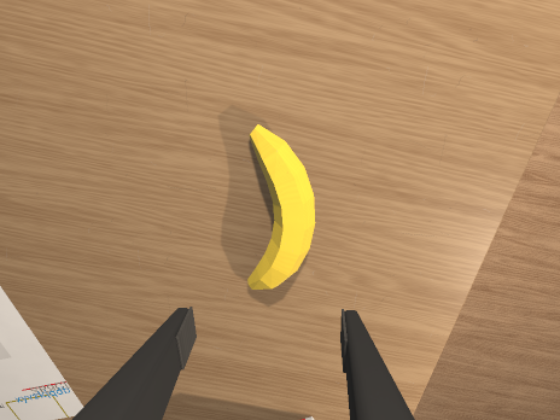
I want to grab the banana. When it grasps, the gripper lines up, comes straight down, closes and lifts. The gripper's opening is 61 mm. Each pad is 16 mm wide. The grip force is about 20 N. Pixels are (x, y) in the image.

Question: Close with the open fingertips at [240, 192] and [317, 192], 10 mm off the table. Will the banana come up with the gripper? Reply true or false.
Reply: true
